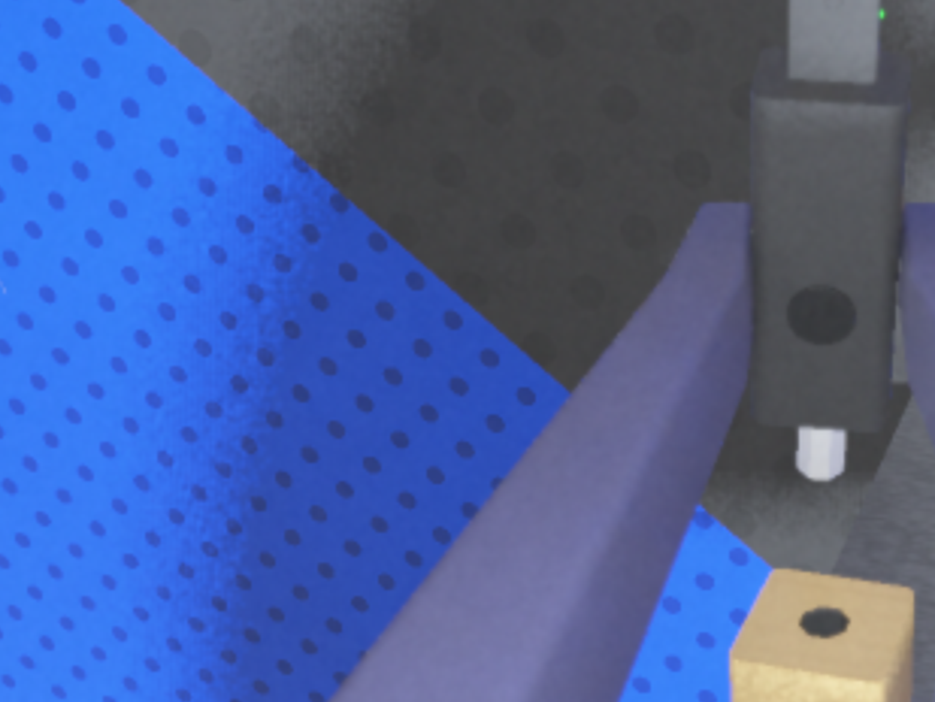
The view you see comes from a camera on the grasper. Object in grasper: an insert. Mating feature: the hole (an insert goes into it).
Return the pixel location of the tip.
(821, 464)
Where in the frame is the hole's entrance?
(824, 622)
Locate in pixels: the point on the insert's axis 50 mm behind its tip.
(833, 64)
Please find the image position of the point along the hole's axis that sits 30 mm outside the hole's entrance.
(823, 402)
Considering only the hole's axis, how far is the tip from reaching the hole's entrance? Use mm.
23 mm
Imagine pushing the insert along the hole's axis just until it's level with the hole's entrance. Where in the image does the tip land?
(821, 627)
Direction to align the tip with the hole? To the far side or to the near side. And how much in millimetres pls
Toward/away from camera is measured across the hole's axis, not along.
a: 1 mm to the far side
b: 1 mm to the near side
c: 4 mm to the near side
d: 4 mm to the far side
a
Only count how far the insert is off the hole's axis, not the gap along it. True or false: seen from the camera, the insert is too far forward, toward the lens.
True
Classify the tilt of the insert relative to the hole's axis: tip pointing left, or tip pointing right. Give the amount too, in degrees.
Left, 1.5°
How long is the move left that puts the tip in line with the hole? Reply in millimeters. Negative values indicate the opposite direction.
0
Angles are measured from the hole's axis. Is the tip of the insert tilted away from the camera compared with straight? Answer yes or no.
yes
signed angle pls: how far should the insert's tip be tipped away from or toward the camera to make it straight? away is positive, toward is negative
-10.5°
